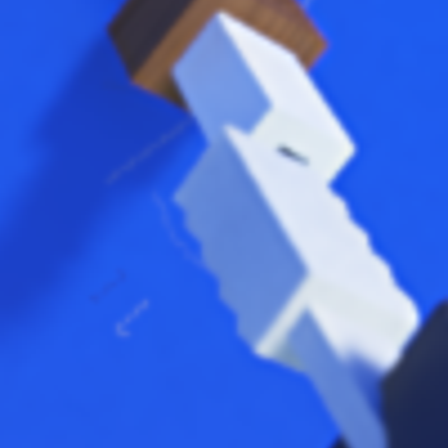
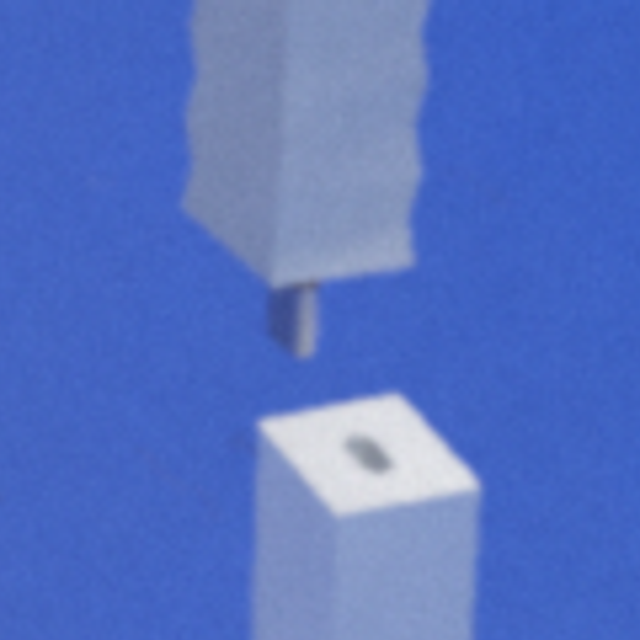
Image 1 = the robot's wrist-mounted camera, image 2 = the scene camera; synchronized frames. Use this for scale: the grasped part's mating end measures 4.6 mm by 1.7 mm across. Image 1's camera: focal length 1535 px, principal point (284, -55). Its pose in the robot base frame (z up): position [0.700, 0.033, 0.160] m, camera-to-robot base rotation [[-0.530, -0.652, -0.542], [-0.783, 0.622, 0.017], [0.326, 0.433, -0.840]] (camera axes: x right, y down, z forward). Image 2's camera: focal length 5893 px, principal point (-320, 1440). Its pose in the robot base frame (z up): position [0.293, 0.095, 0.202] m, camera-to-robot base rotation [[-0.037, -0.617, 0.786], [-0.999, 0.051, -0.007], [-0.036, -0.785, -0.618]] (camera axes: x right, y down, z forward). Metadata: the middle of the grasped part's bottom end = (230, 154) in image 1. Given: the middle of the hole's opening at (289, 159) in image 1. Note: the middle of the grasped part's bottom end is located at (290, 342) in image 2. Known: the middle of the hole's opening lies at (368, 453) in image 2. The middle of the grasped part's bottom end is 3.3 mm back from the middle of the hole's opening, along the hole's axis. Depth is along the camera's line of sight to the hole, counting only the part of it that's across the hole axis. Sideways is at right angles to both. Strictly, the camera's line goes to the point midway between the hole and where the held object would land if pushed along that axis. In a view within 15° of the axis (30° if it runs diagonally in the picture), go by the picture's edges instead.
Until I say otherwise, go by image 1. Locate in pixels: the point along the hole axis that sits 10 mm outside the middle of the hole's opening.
(322, 214)

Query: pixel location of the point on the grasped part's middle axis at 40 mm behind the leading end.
(373, 397)

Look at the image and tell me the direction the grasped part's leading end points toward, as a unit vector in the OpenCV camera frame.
[-0.31, -0.36, 0.88]

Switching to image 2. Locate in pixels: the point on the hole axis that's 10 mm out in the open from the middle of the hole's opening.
(374, 298)

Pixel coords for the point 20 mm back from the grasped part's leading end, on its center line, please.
(309, 14)

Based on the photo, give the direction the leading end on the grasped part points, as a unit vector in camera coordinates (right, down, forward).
[0.00, 0.83, 0.55]

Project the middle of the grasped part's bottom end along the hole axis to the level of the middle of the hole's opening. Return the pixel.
(288, 392)

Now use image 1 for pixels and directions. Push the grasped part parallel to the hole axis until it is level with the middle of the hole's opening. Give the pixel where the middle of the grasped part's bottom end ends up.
(221, 137)

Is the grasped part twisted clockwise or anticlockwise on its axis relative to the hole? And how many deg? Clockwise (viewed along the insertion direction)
Unclear from this view: somewhere between 7 deg clockwise and 24 deg anticlockwise. A closer look or another angle would help.

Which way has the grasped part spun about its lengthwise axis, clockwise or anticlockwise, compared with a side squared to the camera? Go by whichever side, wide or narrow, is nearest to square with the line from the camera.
Anticlockwise

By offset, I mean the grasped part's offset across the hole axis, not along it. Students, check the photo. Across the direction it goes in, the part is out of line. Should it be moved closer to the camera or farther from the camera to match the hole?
Farther

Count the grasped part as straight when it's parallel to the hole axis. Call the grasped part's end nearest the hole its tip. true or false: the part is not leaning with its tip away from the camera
false

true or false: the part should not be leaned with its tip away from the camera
true

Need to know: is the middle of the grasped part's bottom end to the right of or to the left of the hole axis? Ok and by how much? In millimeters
Left, 5.1 mm

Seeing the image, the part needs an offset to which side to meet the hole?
The right

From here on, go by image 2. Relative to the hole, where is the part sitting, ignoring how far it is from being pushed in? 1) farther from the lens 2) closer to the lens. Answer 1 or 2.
1

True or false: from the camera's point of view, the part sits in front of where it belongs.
False
